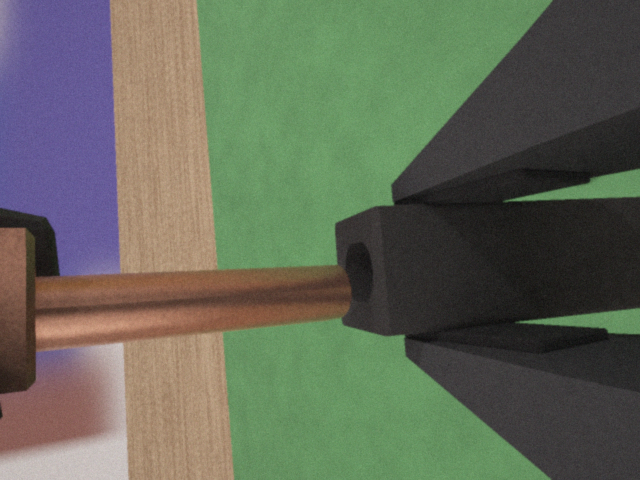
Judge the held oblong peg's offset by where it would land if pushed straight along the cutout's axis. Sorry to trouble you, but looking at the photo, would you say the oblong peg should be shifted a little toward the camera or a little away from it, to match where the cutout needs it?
away
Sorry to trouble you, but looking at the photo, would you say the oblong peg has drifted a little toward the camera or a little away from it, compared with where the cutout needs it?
toward
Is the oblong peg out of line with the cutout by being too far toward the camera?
Yes
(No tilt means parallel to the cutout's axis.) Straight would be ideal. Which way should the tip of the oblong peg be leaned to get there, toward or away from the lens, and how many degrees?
Toward the lens, 15°
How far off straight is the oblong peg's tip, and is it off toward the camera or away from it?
15°, away from the camera
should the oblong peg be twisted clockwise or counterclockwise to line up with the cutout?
clockwise
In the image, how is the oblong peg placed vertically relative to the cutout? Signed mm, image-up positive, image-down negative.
-3.7 mm
